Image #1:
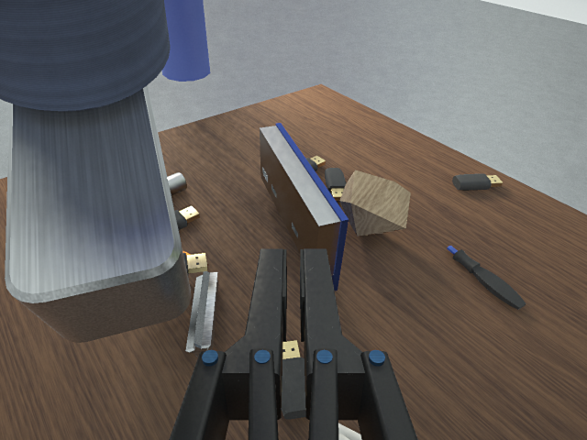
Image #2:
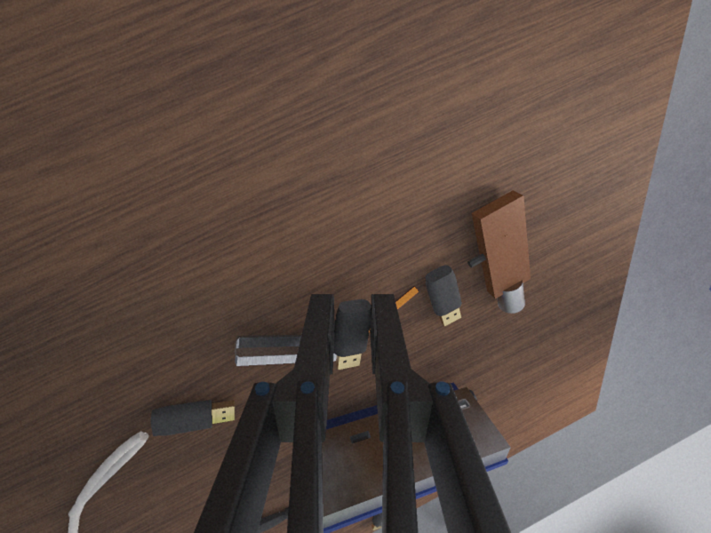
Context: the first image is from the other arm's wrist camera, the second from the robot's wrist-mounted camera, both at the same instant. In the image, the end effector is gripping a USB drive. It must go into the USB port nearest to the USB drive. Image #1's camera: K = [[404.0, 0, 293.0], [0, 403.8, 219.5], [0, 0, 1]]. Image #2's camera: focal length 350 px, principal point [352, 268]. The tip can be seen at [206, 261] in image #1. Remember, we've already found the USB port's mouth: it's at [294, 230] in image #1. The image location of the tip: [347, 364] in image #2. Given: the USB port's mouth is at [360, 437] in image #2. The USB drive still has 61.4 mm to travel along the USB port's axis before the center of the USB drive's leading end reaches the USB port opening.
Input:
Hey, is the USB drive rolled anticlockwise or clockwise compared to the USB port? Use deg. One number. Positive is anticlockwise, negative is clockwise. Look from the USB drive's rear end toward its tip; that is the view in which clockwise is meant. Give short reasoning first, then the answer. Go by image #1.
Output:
Across its tip, its midline runs from [205, 255] to [207, 268]
Matched to the USB port, that would run from [205, 255] to [207, 268]
So it's rolled about 0°
Answer: 0

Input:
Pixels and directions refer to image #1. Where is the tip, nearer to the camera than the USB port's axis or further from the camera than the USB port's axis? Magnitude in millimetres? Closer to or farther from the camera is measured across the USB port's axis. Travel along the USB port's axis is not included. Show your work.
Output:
Image #1: tip at [206, 261], USB port at [294, 230]
Image #2: tip at [347, 364], USB port at [360, 437]
Let g be the gap along the axis, d the offset away from image #1's camera, and s the offset downward in image #1
s ≈ 7.9 mm
In image #1 it looks 59.0 mm out along the axis: 0.96 g + 0.27 d = 59.0
In image #2 it looks 34.1 mm out along the axis: 0.51 g + 0.78 d + 0.36 s = 34.1
Solving: g = 61.5 mm, d = -0.1 mm
Answer: nearer, 0.1 mm

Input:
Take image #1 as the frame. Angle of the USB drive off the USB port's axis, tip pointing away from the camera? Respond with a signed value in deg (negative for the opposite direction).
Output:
-1

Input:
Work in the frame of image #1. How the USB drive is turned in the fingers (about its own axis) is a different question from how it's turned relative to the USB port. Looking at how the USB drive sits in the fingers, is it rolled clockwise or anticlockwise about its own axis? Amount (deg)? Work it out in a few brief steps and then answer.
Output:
Across its tip, its midline runs from [205, 255] to [207, 268]
Square in the fingers, that would run from [205, 253] to [207, 270]
So it's rolled about 18° anticlockwise
Answer: anticlockwise, 18°

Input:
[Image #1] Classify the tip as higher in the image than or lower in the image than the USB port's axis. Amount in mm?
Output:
lower, 7.9 mm

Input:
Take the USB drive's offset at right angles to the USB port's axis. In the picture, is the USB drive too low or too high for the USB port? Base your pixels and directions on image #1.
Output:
It's too low in the picture.
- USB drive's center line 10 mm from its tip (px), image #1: [190, 264]
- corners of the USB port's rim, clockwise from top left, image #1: [291, 221], [298, 233], [297, 238], [291, 227]
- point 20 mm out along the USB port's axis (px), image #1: [266, 236]
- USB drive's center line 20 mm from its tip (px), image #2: [351, 337]
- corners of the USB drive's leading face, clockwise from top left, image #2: [335, 363], [357, 359], [359, 365], [337, 370]
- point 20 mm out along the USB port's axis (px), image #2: [360, 417]
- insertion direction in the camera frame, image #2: [0.00, 0.83, 0.55]
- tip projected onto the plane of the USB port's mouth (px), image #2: [348, 432]
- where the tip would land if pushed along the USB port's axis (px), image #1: [297, 241]

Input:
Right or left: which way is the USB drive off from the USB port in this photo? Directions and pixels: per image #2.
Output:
It's off to the left.

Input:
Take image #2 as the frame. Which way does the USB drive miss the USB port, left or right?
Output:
left
